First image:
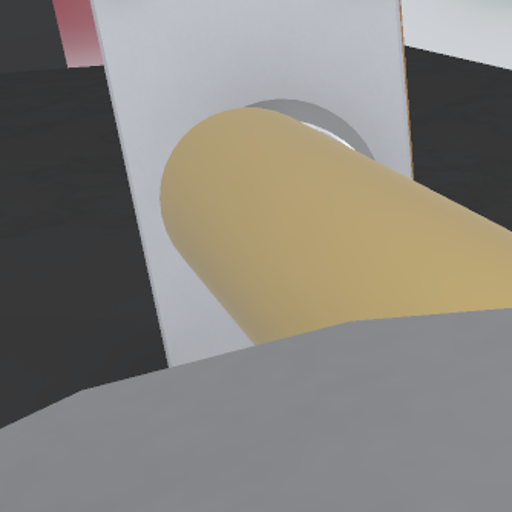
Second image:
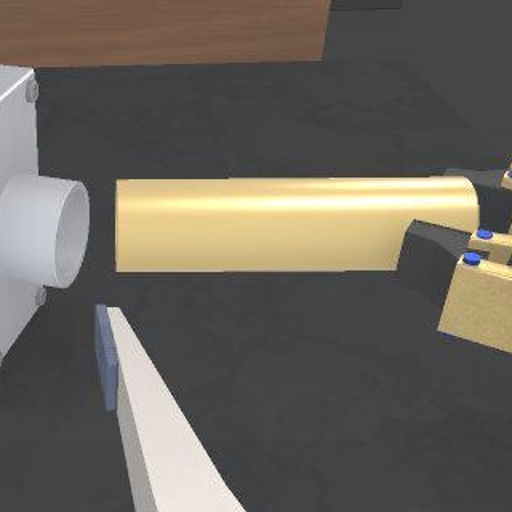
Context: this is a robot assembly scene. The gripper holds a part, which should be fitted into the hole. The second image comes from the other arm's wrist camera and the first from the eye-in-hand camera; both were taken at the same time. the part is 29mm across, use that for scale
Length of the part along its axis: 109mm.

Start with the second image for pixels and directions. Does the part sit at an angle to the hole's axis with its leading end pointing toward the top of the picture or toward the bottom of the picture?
Down
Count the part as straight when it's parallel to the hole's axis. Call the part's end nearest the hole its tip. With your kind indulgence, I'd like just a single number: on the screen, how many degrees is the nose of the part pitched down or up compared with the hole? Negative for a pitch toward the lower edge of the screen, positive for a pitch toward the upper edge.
-9.3°
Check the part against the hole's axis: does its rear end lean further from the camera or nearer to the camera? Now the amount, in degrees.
Further, 16.4°
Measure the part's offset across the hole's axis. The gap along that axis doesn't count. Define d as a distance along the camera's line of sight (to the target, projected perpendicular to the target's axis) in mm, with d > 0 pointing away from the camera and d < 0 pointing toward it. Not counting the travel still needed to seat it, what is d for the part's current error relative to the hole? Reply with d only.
-7.0
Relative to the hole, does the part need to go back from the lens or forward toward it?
Back from the lens, 7.0 mm.
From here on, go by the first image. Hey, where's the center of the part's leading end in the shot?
x=255, y=202
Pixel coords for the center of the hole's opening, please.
x=288, y=222
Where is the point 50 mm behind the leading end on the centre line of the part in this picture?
x=370, y=294
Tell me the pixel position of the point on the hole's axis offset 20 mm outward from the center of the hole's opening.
x=284, y=256
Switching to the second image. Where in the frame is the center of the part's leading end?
x=116, y=226
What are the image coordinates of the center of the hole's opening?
x=72, y=235
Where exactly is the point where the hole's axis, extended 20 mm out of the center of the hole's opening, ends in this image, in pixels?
x=130, y=245
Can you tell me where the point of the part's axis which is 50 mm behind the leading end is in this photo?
x=273, y=225
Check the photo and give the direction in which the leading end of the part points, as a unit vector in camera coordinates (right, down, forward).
[-1.00, 0.00, 0.01]
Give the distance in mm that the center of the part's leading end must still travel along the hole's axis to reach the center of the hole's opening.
16.0 mm
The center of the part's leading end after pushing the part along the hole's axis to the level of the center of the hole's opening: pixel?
x=68, y=218
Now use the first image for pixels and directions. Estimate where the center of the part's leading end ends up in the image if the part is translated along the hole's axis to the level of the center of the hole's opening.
x=261, y=178
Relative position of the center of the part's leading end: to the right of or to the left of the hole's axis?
Left
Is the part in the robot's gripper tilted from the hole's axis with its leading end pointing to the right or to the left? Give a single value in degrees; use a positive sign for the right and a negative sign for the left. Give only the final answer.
-18.8
